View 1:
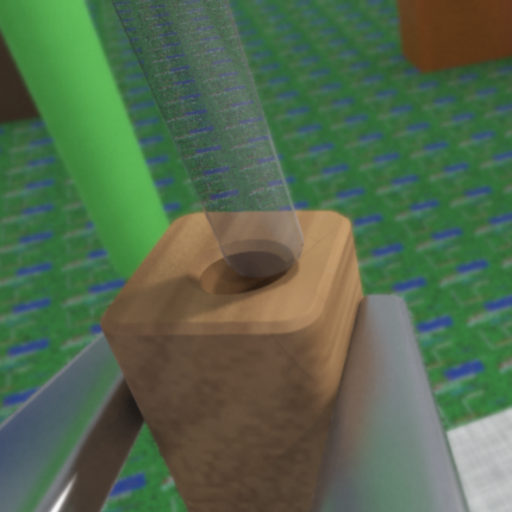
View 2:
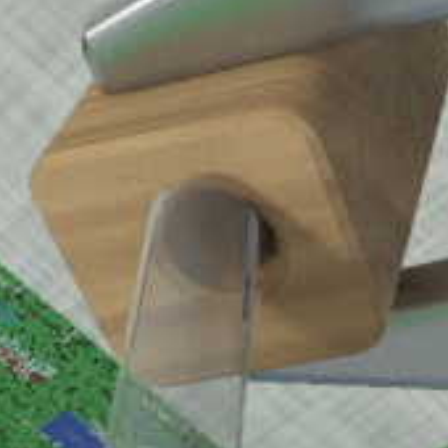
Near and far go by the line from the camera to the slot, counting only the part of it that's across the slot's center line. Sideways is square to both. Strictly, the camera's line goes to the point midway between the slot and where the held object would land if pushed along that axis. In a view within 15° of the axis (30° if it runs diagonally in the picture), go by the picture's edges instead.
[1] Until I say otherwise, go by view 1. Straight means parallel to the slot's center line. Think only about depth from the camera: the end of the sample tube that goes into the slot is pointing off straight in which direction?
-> Away from the camera

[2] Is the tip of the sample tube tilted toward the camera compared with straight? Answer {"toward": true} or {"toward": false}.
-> {"toward": false}

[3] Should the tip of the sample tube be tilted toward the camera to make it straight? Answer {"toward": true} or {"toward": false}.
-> {"toward": true}

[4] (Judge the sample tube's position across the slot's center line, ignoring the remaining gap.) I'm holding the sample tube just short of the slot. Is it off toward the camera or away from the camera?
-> It's off toward the camera.

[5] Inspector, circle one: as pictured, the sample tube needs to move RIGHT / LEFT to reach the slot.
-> Left

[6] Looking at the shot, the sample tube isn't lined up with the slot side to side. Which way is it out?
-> Right

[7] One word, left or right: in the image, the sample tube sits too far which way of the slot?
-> right

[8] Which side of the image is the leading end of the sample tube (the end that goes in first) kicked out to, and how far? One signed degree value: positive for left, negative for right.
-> -5°

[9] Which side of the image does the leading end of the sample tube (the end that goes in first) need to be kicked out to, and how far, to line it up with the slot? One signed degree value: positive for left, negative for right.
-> 5°

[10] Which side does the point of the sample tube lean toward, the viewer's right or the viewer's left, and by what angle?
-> The viewer's right, 5°
